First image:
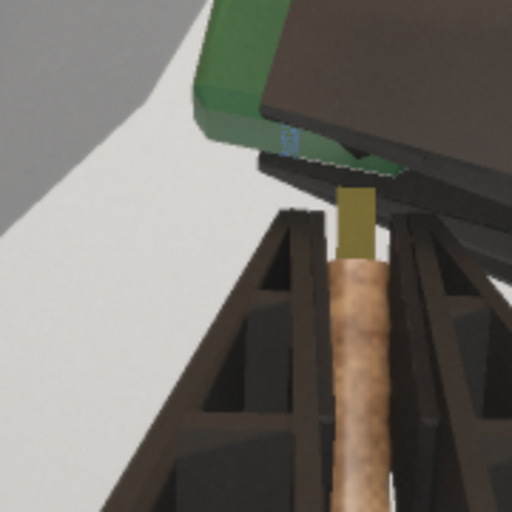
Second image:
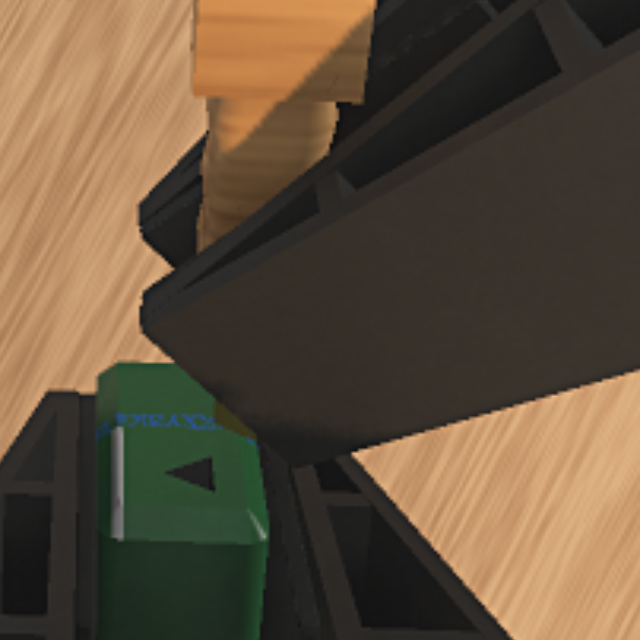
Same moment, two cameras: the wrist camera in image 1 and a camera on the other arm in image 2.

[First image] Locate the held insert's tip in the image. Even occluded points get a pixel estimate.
[355, 190]
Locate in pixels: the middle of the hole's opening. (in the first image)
[359, 151]
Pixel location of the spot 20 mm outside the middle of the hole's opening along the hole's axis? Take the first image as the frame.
[323, 348]
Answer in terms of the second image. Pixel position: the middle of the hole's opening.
[196, 473]
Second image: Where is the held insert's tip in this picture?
[240, 424]
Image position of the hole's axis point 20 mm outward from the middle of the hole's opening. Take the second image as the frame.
[213, 254]
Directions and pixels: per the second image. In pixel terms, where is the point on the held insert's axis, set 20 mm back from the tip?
[259, 222]
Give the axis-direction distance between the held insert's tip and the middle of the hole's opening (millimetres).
5.0
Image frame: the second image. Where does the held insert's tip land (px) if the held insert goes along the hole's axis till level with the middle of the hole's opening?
[236, 477]
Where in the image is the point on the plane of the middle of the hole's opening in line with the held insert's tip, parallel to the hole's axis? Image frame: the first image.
[363, 142]
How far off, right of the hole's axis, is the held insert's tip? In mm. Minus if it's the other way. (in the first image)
0.3
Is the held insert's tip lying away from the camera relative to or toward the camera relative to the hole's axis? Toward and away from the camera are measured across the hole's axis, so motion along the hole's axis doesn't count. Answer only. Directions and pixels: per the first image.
toward
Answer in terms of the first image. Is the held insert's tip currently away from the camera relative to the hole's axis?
no
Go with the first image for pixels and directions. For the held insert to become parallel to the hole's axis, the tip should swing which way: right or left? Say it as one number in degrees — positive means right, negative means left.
10
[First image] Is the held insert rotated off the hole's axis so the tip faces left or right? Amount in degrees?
10 deg left
